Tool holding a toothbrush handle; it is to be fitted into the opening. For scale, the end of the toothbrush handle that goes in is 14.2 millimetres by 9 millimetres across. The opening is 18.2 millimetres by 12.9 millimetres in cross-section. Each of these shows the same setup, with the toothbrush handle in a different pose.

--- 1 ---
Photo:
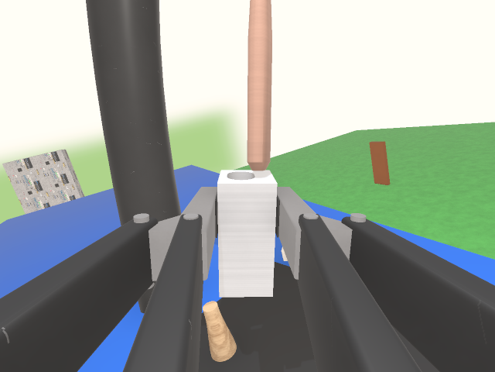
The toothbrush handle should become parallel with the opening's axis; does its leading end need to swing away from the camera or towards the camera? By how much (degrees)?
6 degrees away
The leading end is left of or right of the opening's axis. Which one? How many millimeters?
8 mm right
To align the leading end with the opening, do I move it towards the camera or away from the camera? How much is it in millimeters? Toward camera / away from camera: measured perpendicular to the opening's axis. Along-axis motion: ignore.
0 mm
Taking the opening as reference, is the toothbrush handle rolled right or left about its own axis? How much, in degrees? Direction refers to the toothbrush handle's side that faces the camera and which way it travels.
25 degrees left
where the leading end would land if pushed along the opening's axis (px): (258, 175)
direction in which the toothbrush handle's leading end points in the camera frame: [-0.01, 0.99, 0.14]

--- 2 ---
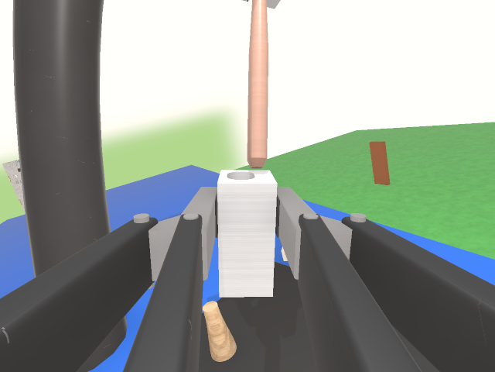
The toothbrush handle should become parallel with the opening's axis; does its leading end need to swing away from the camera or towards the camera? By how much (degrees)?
17 degrees away
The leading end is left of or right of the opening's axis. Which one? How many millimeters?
8 mm right
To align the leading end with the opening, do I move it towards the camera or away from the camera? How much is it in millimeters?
7 mm towards
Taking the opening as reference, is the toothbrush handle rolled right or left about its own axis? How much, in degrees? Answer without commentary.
7 degrees right
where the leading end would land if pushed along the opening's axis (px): (256, 172)
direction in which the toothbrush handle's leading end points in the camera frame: [-0.02, 1.00, -0.05]

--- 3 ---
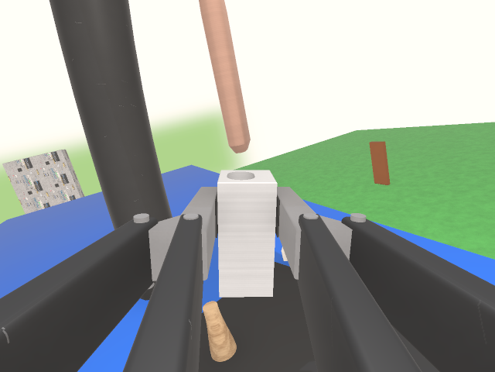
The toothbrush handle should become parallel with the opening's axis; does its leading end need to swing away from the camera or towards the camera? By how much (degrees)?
4 degrees towards
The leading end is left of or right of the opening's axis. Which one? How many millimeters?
0 mm
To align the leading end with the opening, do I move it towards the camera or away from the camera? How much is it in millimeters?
2 mm towards
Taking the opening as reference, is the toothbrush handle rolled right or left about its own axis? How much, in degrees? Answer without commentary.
16 degrees left
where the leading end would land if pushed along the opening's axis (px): (241, 174)
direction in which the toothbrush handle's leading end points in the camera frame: [0.19, 0.93, 0.32]

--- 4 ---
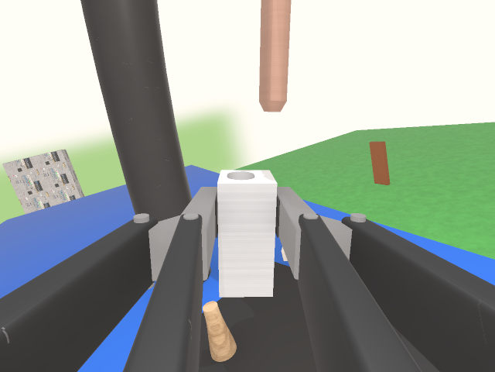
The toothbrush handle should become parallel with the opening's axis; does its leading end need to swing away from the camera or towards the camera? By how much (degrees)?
0 degrees
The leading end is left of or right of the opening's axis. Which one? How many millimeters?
13 mm right
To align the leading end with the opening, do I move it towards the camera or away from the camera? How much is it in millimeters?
9 mm away
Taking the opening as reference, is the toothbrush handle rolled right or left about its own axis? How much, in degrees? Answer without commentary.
19 degrees right
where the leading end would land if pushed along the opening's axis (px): (270, 180)
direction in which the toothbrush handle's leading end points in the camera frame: [-0.01, 0.97, 0.25]

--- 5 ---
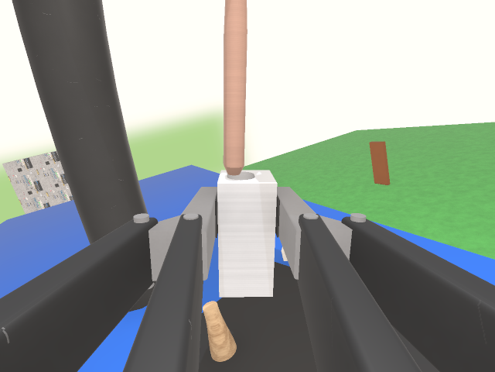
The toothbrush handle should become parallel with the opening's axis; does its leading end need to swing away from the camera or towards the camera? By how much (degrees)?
1 degree towards
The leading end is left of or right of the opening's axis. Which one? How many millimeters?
3 mm left
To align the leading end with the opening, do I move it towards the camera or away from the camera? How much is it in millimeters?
5 mm away
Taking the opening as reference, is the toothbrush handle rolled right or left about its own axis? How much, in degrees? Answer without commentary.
6 degrees right
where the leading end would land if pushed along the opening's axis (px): (233, 177)
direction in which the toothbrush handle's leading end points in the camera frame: [-0.03, 0.96, 0.27]

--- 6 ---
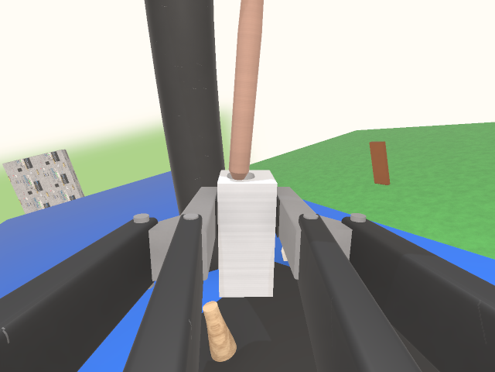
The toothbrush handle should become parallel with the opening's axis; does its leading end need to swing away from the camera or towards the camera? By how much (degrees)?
7 degrees towards
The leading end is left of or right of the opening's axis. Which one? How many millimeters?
1 mm left
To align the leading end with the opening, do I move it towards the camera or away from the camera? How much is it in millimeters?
6 mm away
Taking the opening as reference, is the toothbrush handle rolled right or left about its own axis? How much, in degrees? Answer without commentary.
1 degree left
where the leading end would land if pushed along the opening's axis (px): (238, 178)
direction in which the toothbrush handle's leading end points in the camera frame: [-0.08, 0.93, 0.35]
